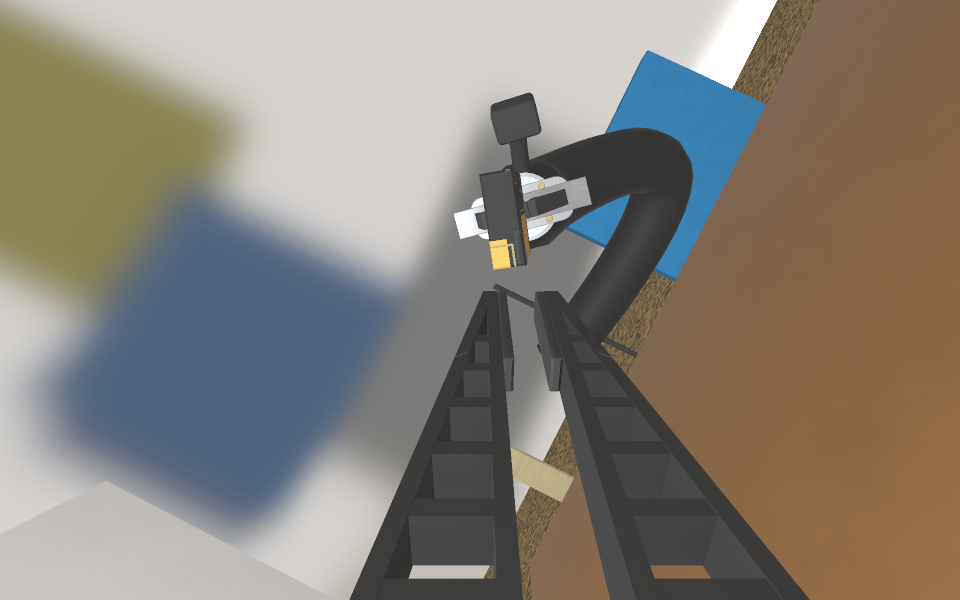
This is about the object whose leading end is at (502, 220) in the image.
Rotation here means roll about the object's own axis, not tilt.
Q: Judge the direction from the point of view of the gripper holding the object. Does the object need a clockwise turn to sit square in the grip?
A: yes
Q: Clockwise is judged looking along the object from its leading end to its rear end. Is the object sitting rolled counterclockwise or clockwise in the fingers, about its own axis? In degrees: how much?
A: 6 deg clockwise
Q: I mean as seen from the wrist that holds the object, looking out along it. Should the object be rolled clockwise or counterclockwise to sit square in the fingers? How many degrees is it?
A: 6 deg clockwise
